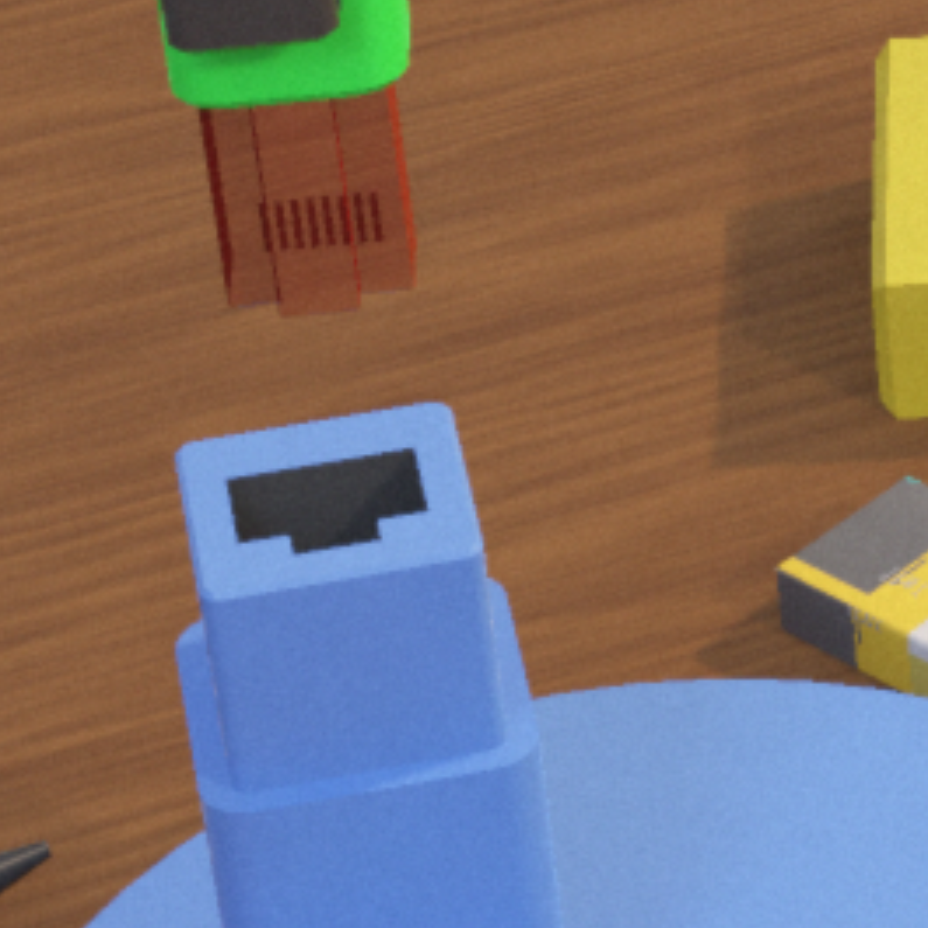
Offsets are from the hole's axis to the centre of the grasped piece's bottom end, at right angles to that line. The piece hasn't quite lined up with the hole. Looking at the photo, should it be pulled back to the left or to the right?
It should be pulled back to the left.
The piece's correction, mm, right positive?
-1.8 mm
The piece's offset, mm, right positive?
1.8 mm
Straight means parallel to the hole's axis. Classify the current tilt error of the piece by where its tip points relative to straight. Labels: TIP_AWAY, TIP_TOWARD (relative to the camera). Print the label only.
TIP_TOWARD
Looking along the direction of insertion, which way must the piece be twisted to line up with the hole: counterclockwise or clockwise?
counterclockwise
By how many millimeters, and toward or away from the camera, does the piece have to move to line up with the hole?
2.1 mm toward the camera.
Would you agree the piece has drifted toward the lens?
No
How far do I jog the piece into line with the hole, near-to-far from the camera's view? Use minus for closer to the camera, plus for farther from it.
-2.1 mm
